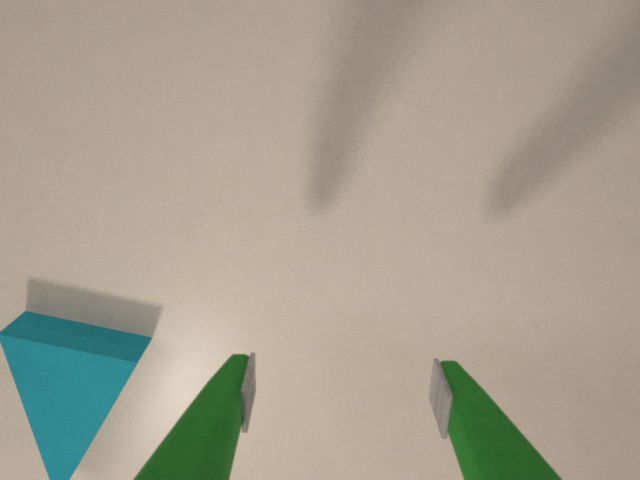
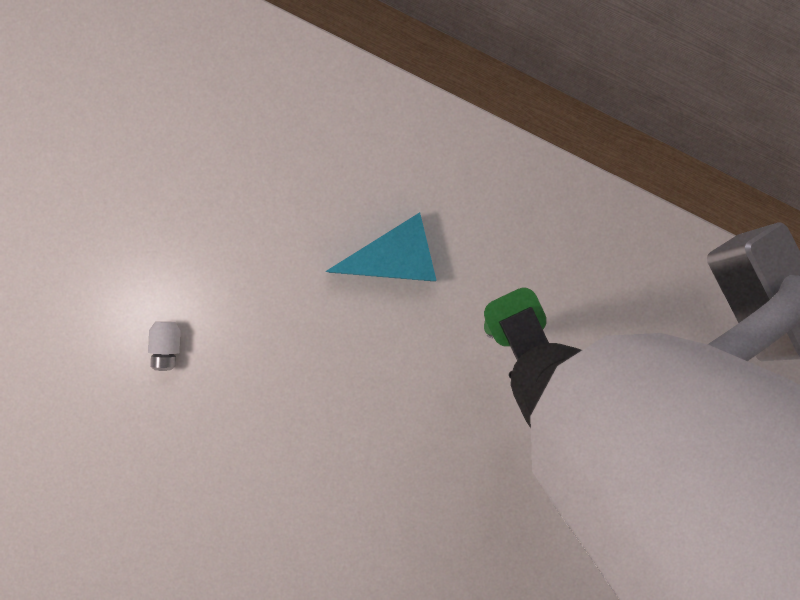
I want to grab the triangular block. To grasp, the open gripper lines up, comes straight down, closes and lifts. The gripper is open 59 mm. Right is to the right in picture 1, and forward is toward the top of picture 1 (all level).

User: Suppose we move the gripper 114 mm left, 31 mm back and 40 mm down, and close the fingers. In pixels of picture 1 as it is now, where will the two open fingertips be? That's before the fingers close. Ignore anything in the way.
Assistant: [10, 376] and [145, 380]

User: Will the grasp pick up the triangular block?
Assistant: Yes.

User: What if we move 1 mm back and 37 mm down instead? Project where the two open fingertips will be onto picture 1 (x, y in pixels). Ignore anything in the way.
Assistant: [267, 321] and [411, 325]

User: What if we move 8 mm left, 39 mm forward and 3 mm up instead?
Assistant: [223, 267] and [418, 273]

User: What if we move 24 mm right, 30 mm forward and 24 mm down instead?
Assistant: [328, 262] and [490, 267]

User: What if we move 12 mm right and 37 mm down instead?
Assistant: [296, 317] and [440, 322]

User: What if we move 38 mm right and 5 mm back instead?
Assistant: [367, 384] and [540, 389]

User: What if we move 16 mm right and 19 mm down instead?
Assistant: [304, 341] and [461, 346]
